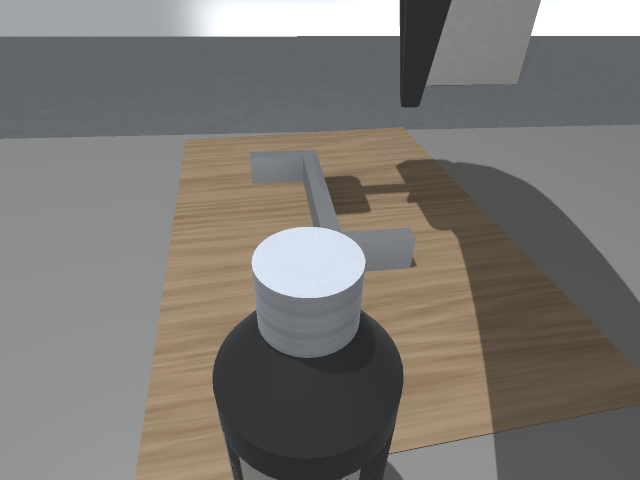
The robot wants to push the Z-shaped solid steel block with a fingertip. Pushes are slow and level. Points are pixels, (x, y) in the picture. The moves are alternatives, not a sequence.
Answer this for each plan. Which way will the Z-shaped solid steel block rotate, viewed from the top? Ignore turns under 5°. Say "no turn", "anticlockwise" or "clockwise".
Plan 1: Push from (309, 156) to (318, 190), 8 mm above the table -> no turn
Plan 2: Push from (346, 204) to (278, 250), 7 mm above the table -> clockwise
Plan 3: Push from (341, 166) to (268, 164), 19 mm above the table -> anticlockwise
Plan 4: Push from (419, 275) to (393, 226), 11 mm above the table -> anticlockwise
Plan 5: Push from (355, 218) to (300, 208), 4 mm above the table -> no turn
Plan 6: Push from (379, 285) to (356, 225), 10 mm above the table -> anticlockwise
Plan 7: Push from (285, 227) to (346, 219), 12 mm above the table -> anticlockwise
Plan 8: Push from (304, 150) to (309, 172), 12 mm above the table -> no turn
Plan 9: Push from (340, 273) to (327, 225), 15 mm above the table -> no turn
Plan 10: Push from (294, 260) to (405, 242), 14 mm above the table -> anticlockwise
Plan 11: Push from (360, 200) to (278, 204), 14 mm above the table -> no turn
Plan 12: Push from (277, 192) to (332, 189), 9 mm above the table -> clockwise
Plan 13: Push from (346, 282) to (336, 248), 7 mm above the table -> no turn
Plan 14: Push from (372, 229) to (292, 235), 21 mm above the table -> clockwise
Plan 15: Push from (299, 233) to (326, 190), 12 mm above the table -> no turn
